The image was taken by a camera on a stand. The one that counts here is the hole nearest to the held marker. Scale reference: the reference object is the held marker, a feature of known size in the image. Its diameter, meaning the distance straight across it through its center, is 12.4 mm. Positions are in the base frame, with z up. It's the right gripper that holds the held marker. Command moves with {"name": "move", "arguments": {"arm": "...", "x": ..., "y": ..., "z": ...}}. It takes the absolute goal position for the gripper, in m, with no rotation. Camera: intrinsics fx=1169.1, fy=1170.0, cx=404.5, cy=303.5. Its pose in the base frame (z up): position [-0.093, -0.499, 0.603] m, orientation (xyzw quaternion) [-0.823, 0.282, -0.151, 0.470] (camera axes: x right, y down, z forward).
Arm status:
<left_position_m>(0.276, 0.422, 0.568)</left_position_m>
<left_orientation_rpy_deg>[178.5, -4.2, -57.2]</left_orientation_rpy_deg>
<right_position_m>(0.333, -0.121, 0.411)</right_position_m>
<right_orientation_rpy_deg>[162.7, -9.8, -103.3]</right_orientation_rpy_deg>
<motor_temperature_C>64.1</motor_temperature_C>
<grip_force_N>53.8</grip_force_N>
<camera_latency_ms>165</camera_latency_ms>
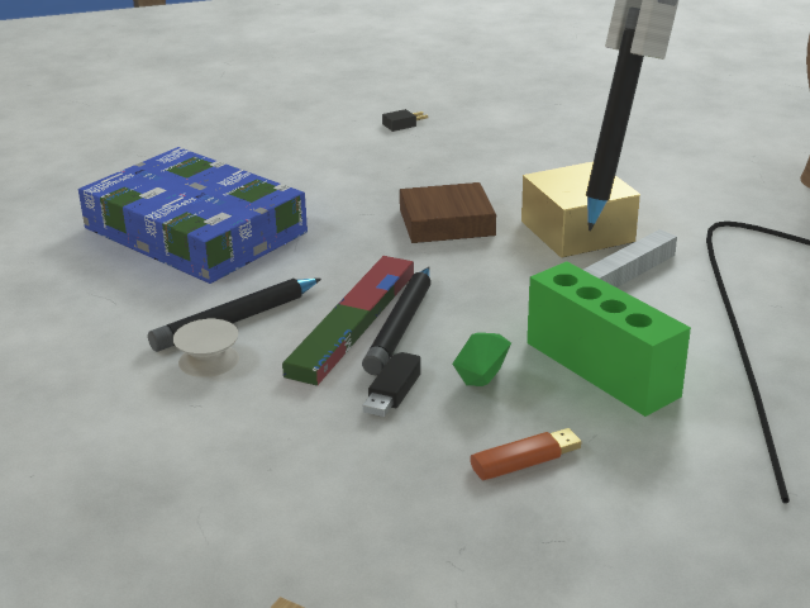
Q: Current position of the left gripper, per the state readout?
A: (0.276, 0.422, 0.568)
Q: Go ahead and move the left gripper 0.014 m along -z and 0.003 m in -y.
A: {"name": "move", "arguments": {"arm": "left", "x": 0.276, "y": 0.419, "z": 0.554}}
